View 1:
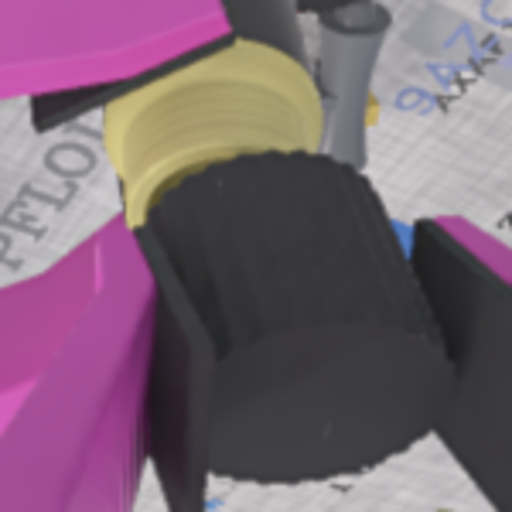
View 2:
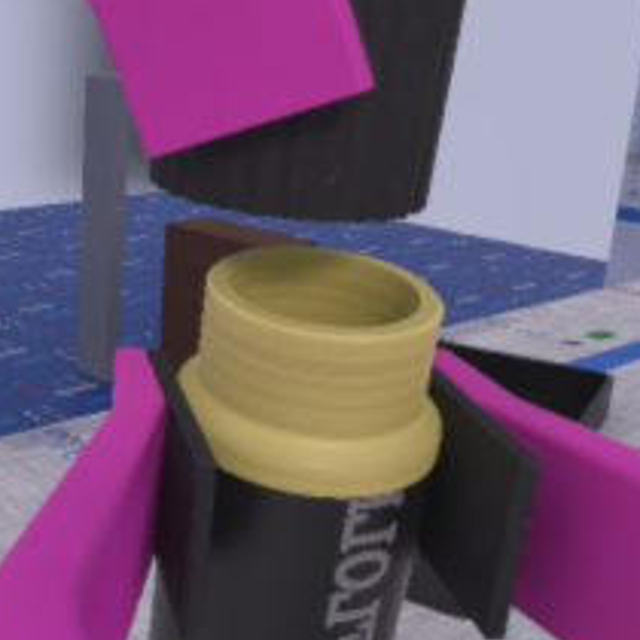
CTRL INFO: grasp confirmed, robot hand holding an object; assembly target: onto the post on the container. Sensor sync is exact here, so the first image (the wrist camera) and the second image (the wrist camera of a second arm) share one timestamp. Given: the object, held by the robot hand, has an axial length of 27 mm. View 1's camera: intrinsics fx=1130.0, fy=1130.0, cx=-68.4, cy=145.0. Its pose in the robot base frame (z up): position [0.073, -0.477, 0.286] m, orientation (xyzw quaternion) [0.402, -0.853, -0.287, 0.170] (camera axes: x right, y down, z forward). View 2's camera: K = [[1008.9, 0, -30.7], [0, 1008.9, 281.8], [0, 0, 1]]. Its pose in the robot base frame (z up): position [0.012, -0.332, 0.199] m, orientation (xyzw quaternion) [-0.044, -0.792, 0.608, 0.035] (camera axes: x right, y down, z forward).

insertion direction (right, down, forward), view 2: [0.00, 0.91, 0.41]
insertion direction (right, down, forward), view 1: [0.08, -0.69, 0.72]
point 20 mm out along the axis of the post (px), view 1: (239, 323)
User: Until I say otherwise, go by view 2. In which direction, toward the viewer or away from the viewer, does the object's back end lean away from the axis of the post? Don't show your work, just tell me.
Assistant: away
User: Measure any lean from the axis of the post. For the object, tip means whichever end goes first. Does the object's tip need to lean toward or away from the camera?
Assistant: It needs to lean away from the camera.
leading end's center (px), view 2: (282, 187)
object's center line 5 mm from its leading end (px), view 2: (288, 147)
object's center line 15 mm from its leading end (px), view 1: (285, 327)
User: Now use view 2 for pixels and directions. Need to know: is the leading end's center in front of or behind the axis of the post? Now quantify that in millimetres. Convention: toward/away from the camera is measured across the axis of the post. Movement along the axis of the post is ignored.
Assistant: 3.4 mm behind
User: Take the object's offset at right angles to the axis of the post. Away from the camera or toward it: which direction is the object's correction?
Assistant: Toward the camera.
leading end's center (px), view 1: (256, 238)
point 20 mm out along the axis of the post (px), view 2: (347, 129)
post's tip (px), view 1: (223, 212)
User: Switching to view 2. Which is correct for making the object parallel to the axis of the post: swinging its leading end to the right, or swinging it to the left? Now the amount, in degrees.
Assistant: 0°
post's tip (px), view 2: (322, 286)
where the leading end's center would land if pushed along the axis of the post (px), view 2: (271, 268)
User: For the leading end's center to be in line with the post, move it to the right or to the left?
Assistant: right
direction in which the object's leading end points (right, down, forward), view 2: [-0.04, 0.95, 0.32]
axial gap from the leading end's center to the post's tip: 11.0 mm
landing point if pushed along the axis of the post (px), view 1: (246, 180)
